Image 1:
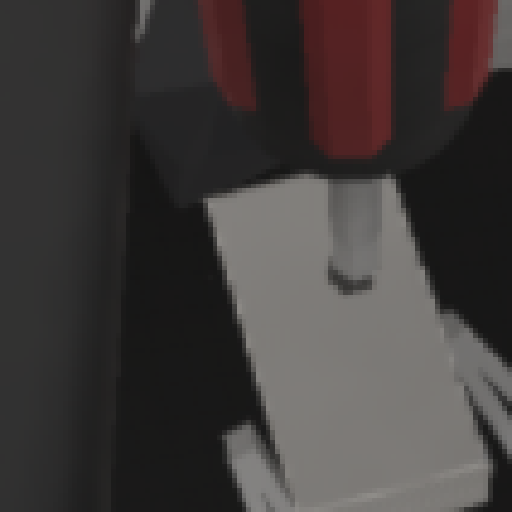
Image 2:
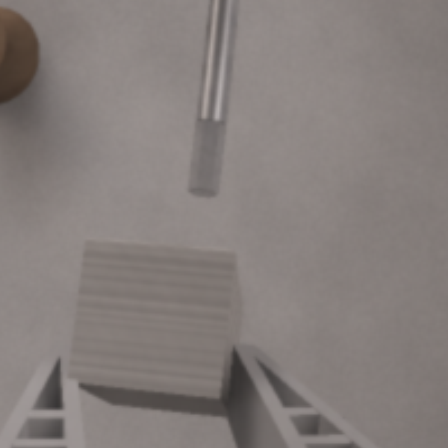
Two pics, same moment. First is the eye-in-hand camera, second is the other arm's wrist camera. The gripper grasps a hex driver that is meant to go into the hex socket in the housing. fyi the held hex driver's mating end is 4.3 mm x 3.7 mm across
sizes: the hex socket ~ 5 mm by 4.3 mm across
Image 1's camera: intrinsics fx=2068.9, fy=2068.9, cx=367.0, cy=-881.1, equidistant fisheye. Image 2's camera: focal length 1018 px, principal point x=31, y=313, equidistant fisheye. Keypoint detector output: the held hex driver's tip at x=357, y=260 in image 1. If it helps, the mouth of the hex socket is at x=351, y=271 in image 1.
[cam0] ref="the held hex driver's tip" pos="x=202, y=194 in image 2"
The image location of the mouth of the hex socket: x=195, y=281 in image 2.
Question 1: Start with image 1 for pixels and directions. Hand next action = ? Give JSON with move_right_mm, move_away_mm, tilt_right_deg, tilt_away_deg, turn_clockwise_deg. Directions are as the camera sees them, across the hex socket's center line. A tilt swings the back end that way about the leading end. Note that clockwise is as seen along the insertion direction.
{"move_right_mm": -0.6, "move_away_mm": 2.9, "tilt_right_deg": -1, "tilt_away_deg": 1, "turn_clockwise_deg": 7}
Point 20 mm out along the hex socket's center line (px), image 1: x=343, y=198
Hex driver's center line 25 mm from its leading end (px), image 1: x=354, y=161
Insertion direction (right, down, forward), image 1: [0.03, 0.77, 0.64]
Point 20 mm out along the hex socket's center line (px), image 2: x=209, y=141
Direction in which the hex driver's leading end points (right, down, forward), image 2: [-0.15, 0.98, -0.12]
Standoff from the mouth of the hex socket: 1.14 cm
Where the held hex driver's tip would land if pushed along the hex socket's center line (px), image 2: x=194, y=277
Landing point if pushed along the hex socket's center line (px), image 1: x=361, y=299
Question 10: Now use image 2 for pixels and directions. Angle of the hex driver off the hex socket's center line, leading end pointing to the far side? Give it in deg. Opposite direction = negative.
+1
